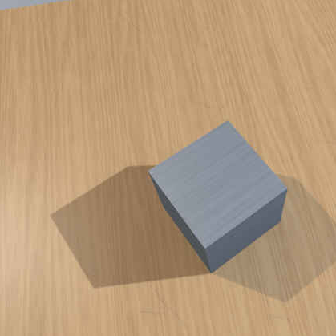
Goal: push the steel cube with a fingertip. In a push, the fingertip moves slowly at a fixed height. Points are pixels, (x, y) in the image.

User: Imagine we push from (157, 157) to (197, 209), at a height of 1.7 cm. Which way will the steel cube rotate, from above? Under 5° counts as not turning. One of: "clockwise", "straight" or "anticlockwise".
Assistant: anticlockwise
